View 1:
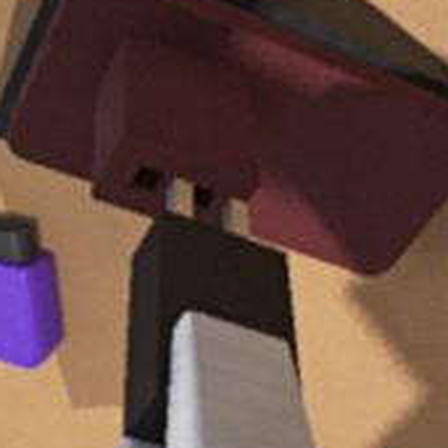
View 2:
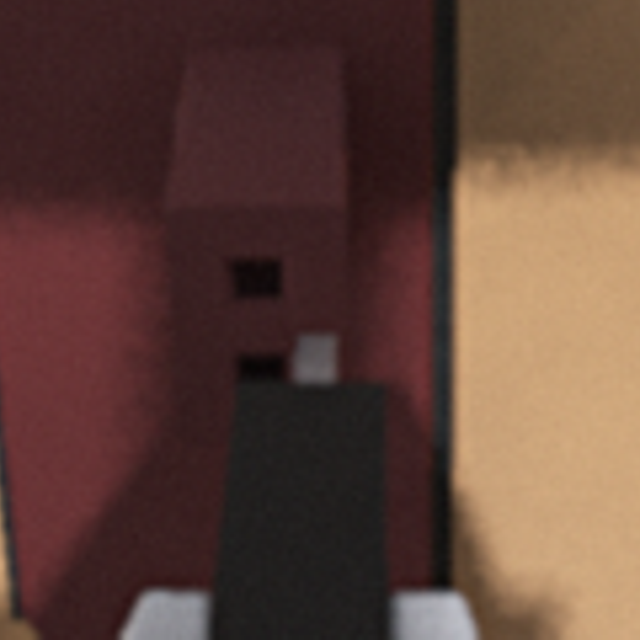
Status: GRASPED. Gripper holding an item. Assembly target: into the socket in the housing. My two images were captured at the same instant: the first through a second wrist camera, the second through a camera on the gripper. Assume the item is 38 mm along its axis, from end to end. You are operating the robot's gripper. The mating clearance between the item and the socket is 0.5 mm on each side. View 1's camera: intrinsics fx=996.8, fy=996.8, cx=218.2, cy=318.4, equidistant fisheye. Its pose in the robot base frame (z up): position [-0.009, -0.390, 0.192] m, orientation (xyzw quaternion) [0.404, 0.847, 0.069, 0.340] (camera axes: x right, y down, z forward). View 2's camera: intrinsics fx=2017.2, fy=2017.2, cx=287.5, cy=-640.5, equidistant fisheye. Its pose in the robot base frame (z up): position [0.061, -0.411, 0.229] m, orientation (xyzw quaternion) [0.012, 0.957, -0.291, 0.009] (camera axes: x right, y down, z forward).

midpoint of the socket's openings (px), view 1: (175, 189)
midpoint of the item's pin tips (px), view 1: (207, 197)
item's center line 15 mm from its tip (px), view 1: (209, 279)
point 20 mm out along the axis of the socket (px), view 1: (178, 293)
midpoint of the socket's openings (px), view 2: (259, 330)
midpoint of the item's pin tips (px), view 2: (317, 400)
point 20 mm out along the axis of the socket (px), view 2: (252, 502)
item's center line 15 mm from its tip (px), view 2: (312, 530)
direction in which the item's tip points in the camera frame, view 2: [0.04, -0.07, 1.00]
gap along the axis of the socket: 4.8 mm
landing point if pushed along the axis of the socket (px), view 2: (317, 362)
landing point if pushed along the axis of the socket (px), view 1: (206, 175)
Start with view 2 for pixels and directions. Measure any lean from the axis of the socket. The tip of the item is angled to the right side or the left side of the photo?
It is angled to the right side.
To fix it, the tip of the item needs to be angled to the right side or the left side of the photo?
It needs to be angled to the left side.
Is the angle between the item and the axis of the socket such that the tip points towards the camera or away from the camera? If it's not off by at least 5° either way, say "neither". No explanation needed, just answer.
neither
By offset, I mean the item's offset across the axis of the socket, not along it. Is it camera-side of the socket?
No.
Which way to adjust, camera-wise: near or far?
Near.
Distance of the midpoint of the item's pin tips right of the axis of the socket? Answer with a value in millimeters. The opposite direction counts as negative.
4.0
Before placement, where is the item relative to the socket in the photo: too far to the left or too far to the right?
It's too far to the right.
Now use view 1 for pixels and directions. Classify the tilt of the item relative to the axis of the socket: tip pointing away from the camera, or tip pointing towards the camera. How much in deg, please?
1° towards
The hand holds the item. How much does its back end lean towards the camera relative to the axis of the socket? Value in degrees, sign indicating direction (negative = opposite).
-1
